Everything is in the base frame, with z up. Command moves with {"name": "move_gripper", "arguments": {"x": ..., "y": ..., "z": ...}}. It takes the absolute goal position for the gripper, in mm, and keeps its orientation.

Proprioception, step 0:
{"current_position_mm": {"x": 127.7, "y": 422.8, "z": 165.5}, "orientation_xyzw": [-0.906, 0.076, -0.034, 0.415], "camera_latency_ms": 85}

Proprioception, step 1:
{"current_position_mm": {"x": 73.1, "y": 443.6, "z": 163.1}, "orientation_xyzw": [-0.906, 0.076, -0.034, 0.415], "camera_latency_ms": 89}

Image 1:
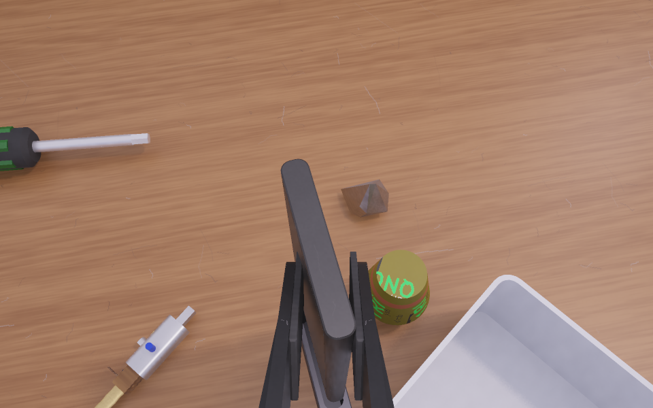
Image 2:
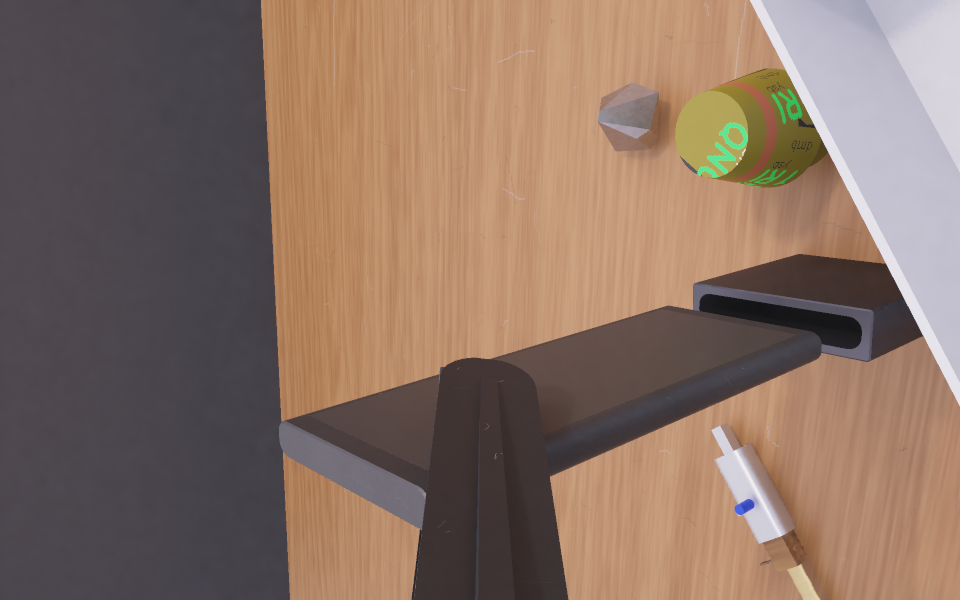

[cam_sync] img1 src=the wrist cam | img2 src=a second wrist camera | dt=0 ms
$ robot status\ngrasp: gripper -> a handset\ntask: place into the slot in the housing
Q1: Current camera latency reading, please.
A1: 89 ms
